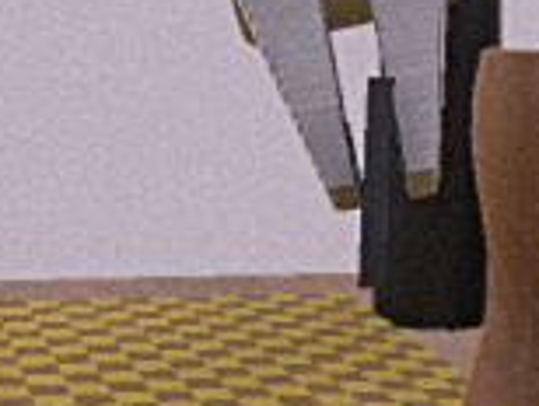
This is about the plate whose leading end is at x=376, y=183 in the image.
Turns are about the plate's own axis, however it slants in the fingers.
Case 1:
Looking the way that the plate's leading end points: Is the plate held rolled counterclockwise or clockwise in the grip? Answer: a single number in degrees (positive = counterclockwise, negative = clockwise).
14.0
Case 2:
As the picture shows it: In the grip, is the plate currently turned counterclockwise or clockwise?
Clockwise
